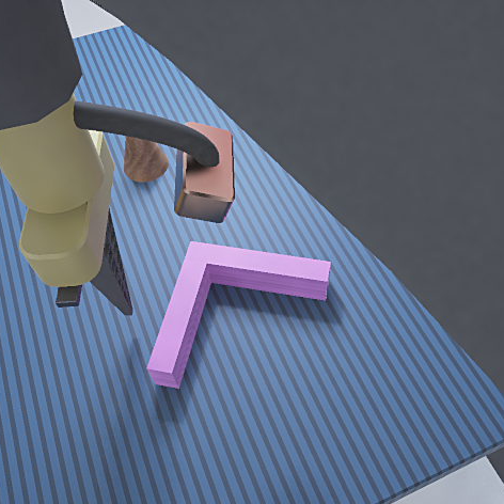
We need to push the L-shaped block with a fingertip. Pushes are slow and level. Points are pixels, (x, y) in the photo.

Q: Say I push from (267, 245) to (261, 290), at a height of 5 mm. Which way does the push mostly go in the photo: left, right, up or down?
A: down

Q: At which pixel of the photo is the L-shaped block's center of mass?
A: (224, 293)

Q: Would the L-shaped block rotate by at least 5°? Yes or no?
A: Yes
